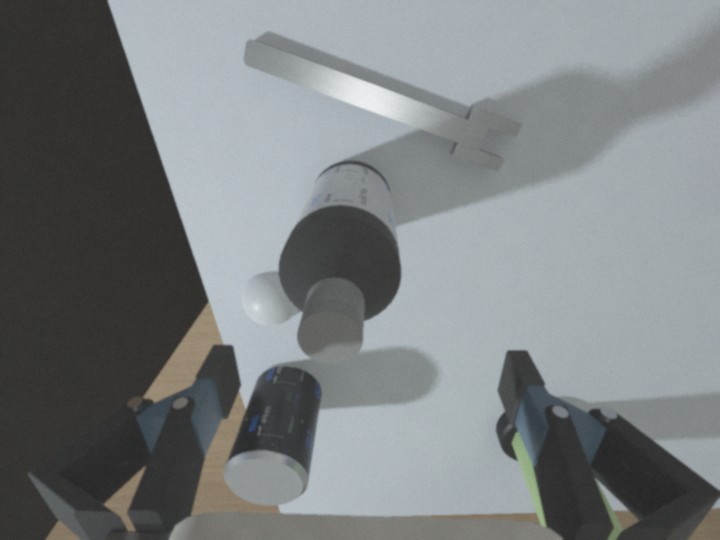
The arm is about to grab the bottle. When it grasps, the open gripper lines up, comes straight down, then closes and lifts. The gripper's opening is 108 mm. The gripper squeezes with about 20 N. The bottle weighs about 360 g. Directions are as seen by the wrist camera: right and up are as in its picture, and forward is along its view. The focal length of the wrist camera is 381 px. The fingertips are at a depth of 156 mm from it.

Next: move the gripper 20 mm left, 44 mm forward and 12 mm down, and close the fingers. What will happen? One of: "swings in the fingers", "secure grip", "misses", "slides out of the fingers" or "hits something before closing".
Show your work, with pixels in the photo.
Open fingertips: (226, 368) and (432, 372)
Their height above the table: 159 mm
Way in: clear.
Between the pads: nothing. They close 16 mm to the side of it.
Answer: misses

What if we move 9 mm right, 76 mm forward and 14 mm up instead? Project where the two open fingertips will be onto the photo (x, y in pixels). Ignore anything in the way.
(292, 311) and (469, 314)

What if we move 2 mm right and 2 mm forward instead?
(244, 364) and (504, 369)

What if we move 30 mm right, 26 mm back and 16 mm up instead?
(302, 338) and (618, 344)

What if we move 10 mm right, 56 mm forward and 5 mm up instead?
(288, 331) and (481, 335)
